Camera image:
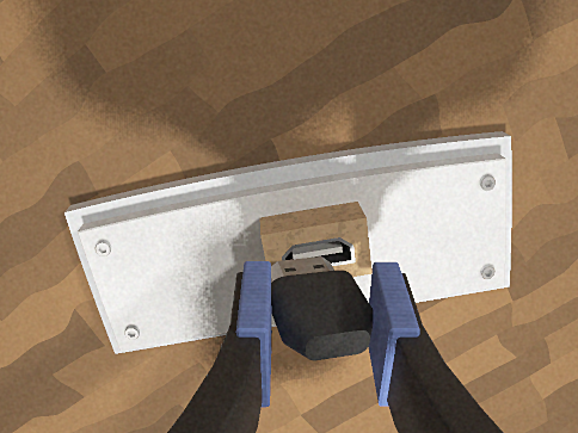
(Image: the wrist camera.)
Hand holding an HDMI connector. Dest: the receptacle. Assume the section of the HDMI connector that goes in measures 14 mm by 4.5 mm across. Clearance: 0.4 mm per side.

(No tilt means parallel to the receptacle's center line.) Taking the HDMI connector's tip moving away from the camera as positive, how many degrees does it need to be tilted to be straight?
8°
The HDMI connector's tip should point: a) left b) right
b
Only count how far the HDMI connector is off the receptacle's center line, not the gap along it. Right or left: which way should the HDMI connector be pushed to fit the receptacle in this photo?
It should be pushed to the right.
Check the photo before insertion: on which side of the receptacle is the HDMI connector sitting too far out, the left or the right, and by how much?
The left, 4.7 mm
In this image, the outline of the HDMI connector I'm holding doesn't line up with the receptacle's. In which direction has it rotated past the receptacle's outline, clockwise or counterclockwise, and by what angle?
Clockwise, 9°.
